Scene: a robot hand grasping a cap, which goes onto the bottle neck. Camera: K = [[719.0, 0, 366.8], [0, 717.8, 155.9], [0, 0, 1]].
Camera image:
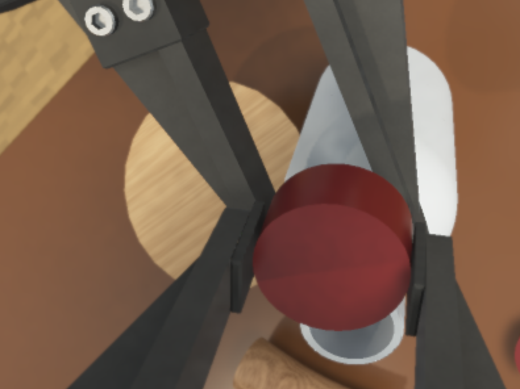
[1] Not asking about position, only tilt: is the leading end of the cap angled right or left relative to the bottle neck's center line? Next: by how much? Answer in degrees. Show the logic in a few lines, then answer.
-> Leading end at [340, 225]
10 mm back along its center line: [333, 261]
If it were straight, that would be at [333, 261]
The difference has a component of 0.2 px right
At about 6.32 px/mm, that's 0.2 / 6.32 = 0.0 mm
Its back end leans asin(0.0 / 10) = 0° that way
=> 0°
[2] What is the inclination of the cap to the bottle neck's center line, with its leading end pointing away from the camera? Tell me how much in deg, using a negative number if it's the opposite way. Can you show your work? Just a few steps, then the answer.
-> Leading end at [340, 225]
10 mm back along its center line: [333, 261]
If it were straight, that would be at [333, 261]
The difference has a component of 0.2 px away from the camera
At about 5.05 px/mm, that's 0.2 / 5.05 = 0.0 mm
Its back end leans asin(0.0 / 10) = 0° that way
=> 0
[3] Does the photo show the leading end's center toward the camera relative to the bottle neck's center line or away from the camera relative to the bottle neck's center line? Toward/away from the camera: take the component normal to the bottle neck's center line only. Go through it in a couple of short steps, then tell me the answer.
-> Leading end at [340, 225], bottle neck at [351, 327]
Gap along the axis ≈ 1.8 mm
Pushed straight on, it lands at [341, 219]
Its miss has a component of 104.3 px toward the camera
Scale that way ≈ 4.38 px/mm
Offset = 104.3 / 4.38 = 23.8 mm
=> toward
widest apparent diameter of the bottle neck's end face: 104 px
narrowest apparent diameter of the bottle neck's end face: 79 px
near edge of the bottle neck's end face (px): [358, 286]
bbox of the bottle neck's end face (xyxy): [299, 285, 403, 365]
